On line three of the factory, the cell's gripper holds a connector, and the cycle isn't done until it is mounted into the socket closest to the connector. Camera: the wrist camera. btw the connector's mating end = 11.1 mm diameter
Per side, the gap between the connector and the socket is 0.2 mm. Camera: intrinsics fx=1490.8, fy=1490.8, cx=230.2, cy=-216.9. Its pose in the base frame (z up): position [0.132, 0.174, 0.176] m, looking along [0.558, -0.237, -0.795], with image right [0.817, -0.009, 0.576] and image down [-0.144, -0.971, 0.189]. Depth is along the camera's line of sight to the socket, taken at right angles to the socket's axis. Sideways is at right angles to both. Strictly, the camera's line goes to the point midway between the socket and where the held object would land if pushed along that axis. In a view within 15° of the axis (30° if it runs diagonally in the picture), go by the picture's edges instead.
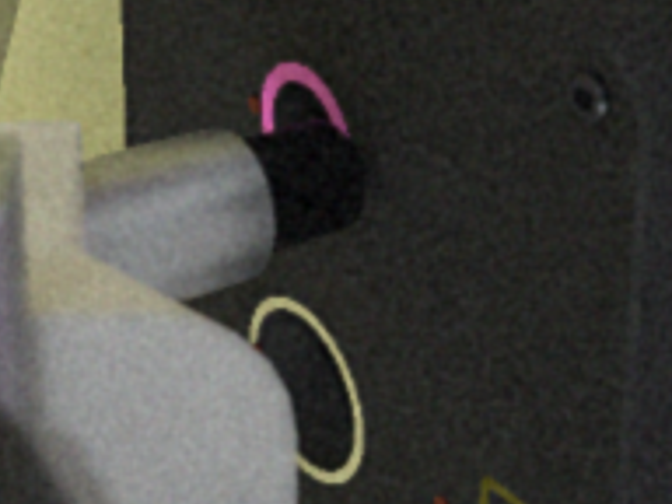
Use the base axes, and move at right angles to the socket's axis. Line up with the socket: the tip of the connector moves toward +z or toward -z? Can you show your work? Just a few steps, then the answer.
Move toward the bottom of the picture ≈ -4.8 mm, along [0.00, -0.83, 0.56]
Move further from the camera ≈ 6.8 mm, along [0.00, -0.56, -0.83]
z: -4.8 × 0.56 + 6.8 × -0.83 = -8.3 mm
Answer: -z

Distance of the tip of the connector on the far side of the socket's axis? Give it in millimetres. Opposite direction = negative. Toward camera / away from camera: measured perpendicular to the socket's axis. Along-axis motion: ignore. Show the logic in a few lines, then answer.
Tip at x=340, y=170, socket at x=304, y=133
Gap along the axis ≈ 1.8 mm
Pushed straight in, it lands at x=354, y=165
Its miss has a component of 36.4 px nearer to the camera
Scale that way ≈ 5.37 px/mm
Offset = 36.4 / 5.37 = 6.8 mm
Answer: -6.8

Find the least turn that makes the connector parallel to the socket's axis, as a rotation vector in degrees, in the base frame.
[0, 0, 4]

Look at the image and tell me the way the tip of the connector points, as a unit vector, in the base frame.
[1.00, -0.08, 0.00]

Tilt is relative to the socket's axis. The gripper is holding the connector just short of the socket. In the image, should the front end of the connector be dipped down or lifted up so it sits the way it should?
up

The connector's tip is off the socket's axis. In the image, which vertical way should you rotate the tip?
Up

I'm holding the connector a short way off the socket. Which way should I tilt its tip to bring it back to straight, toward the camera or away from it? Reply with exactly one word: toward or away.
toward

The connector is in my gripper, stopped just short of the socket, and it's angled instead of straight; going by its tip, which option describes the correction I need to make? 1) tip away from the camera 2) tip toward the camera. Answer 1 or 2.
2
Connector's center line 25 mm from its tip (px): x=130, y=231
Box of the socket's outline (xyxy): [272, 80, 338, 186]
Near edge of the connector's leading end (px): x=363, y=163
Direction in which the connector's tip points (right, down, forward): [0.81, -0.07, 0.58]
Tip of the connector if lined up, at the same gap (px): x=291, y=137
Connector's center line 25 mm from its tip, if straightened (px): x=129, y=249
